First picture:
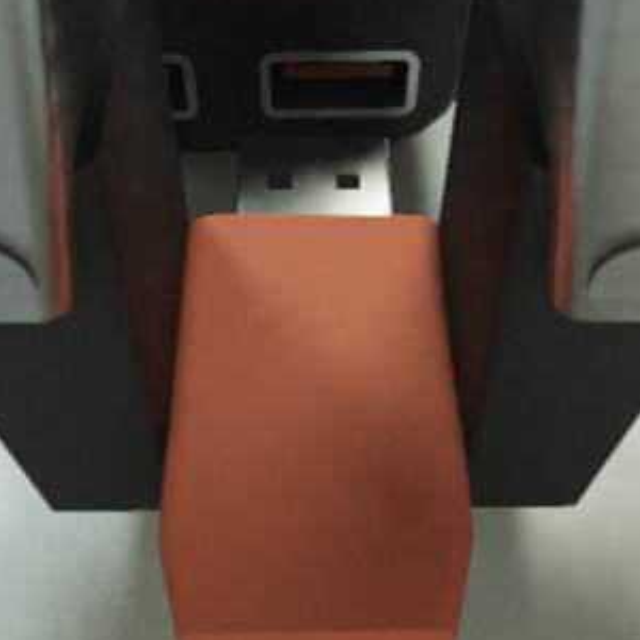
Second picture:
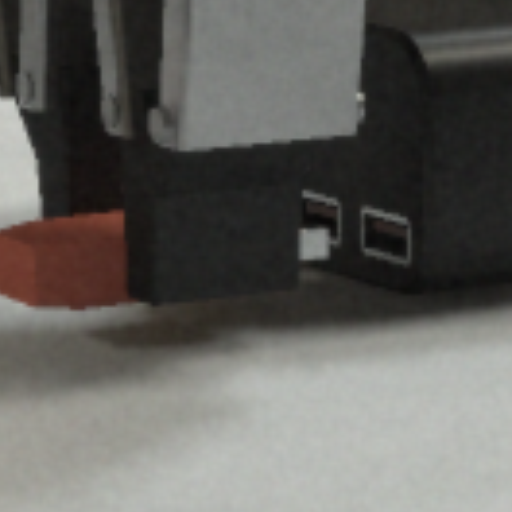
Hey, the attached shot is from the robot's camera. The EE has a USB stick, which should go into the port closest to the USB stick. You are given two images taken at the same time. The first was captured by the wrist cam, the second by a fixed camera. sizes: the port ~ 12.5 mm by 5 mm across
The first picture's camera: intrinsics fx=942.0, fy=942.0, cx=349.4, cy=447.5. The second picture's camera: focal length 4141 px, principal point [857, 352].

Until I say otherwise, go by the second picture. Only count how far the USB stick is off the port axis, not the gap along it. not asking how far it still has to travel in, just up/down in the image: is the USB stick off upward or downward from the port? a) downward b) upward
b
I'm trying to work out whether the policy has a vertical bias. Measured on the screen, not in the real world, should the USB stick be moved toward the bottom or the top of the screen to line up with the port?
Bottom
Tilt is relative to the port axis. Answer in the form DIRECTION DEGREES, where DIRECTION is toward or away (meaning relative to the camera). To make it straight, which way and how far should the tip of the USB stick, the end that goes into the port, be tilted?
away 2
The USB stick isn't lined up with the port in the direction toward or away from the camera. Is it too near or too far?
Too far
